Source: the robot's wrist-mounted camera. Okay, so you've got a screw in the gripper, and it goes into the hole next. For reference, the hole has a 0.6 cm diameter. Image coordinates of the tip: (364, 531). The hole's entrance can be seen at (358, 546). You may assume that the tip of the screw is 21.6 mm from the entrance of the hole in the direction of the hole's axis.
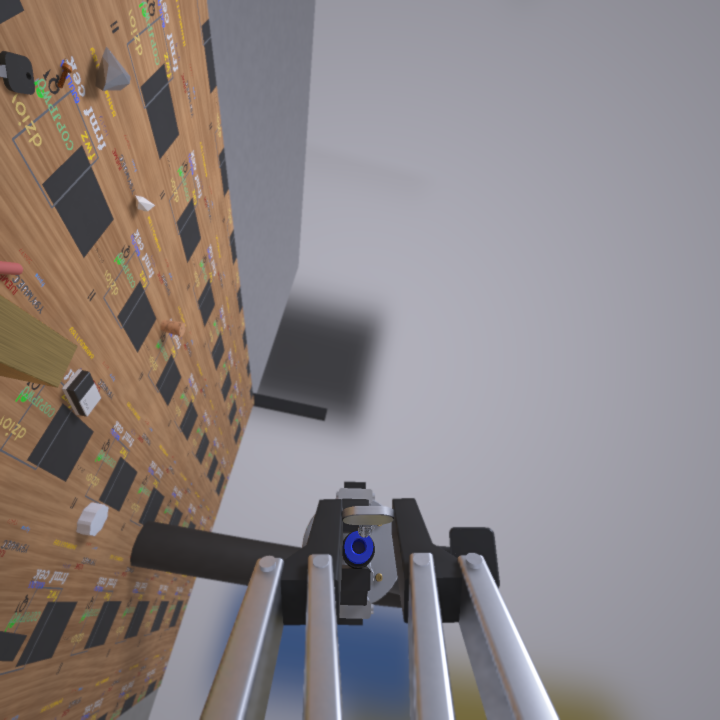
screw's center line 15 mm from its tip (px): (366, 520)
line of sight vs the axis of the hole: 5 degrees
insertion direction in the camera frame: [-0.03, 0.51, 0.86]
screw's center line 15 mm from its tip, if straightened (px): (365, 526)
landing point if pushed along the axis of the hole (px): (362, 537)

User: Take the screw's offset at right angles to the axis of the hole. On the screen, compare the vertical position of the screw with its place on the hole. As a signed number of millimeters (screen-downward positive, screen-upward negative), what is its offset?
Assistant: -3.6 mm

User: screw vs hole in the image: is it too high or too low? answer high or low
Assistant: high

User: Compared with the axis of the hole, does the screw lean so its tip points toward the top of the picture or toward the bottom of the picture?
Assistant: down

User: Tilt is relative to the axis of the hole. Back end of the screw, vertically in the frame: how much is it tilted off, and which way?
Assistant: 7°, up
